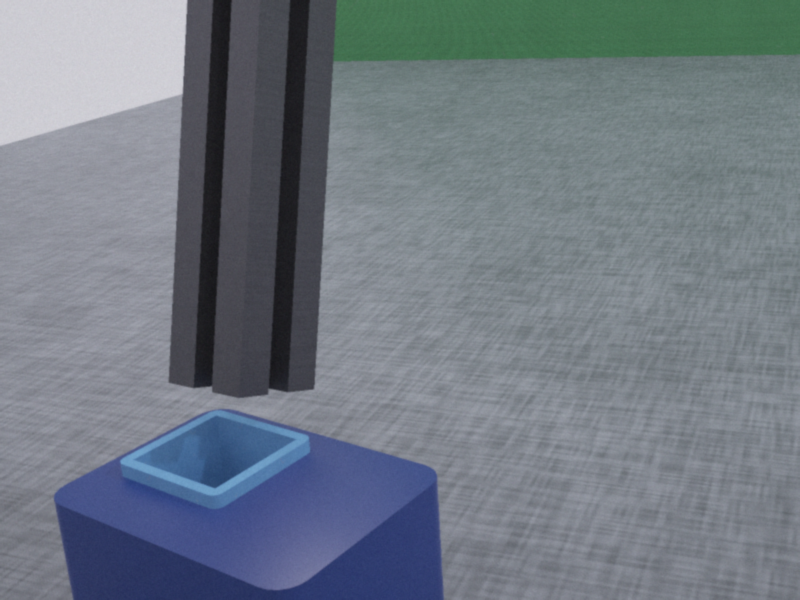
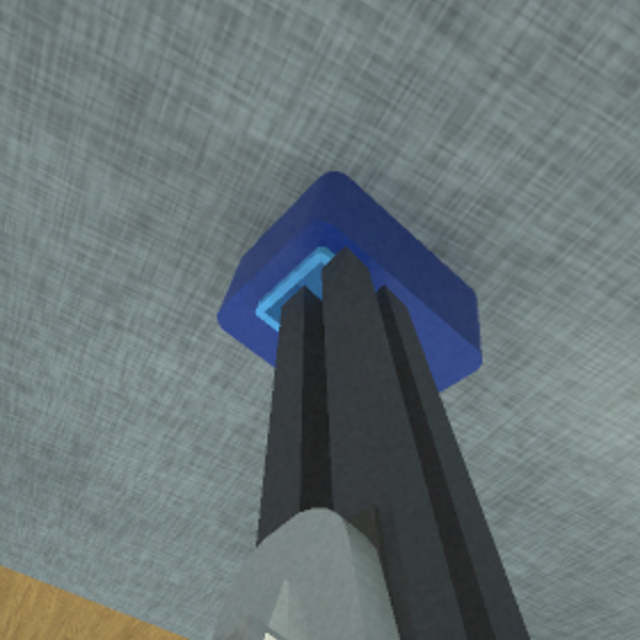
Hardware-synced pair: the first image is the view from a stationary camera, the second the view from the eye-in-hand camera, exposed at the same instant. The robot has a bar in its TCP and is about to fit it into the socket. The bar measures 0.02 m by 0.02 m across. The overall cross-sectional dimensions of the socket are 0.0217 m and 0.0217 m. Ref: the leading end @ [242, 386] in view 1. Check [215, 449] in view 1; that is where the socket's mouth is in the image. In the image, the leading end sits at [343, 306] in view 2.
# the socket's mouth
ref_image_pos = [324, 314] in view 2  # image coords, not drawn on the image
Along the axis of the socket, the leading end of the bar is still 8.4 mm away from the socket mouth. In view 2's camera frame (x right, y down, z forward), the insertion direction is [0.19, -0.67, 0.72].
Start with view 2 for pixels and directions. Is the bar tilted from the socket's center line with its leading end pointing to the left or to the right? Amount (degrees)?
6 degrees left

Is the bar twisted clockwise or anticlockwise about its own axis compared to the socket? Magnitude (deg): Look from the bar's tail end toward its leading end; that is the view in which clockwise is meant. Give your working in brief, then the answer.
Across its leading end, its midline runs from [312, 334] to [376, 276]
Matched to the socket, that would run from [313, 335] to [375, 274]
So it's rolled about 3° clockwise
So: 3 degrees clockwise

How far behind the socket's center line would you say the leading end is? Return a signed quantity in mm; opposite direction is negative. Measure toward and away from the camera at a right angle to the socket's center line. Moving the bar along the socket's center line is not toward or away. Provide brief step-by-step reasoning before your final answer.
View 2: leading end at [343, 306], socket at [324, 314]
View 1: leading end at [242, 386], socket at [215, 449]
Let g be the gap along the axis, d the offset away from view 2's camera, and s the offset to the right in view 2
s ≈ 4.1 mm
In view 2 it looks -2.7 mm out along the axis: 0.62 g + 0.79 d - 0.02 s = -2.7
In view 1 it looks 11.3 mm out along the axis: 0.9 g - 0.43 d - 0.11 s = 11.3
Solving: g = 8.3 mm, d = -9.9 mm
So: -9.9

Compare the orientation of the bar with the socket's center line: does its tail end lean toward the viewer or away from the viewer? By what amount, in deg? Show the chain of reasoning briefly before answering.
If it were straight, the bar would be seen about 37° from end-on
It's seen about 22° from end-on
Its tail end leans 37 - 22 = 15° toward the viewer, so its leading end points away from the viewer
So: 15 degrees toward
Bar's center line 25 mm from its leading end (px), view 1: [248, 258]
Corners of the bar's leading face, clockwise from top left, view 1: [168, 382], [244, 375], [314, 389], [238, 398]
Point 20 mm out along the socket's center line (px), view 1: [202, 351]
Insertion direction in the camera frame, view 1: [0.06, 0.94, 0.33]
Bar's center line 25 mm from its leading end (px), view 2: [350, 355]
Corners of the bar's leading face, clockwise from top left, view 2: [281, 306], [345, 245], [406, 306], [342, 361]
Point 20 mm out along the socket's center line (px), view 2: [312, 368]
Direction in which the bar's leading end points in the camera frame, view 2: [0.05, -0.46, 0.88]
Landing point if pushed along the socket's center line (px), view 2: [347, 285]
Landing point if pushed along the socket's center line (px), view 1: [246, 425]

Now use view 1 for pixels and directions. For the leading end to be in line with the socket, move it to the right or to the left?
Left

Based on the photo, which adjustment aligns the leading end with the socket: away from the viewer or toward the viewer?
Toward

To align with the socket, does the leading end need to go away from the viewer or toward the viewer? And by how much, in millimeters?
8.7 mm toward
